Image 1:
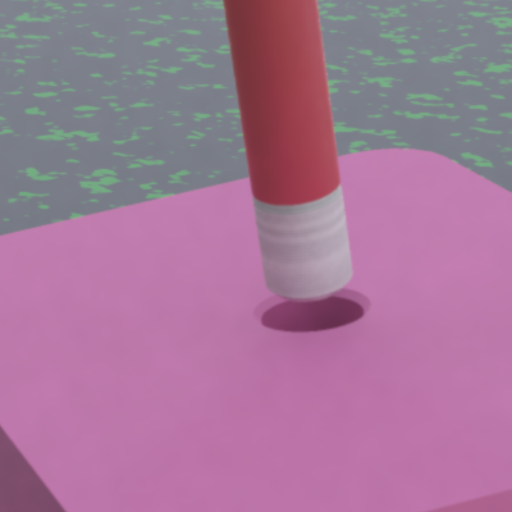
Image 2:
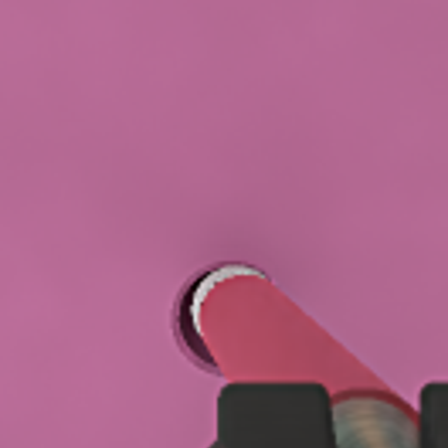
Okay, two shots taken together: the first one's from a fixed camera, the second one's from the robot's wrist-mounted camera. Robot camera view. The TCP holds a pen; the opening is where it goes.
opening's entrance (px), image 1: (311, 308)
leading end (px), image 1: (309, 285)
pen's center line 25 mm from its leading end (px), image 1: (279, 66)
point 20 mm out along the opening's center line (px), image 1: (294, 129)
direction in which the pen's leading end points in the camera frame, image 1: [0.21, 0.87, 0.44]
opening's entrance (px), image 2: (230, 319)
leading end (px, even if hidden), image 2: (235, 309)
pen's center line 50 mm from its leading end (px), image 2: (282, 365)
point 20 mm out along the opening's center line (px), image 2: (231, 358)
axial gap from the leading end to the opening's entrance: 3 mm
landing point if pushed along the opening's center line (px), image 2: (235, 303)
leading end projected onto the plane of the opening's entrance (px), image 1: (312, 315)
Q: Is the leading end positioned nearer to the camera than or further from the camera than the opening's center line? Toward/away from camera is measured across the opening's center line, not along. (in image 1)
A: nearer
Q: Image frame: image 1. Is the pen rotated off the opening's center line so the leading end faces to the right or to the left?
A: right
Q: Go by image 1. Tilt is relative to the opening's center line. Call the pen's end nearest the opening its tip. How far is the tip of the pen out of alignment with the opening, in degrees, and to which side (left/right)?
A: 2 degrees, right
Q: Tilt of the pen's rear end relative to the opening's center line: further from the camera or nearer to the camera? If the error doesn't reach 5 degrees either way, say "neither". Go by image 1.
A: nearer
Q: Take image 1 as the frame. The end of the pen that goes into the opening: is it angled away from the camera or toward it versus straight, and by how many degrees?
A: Away from the camera, 6°
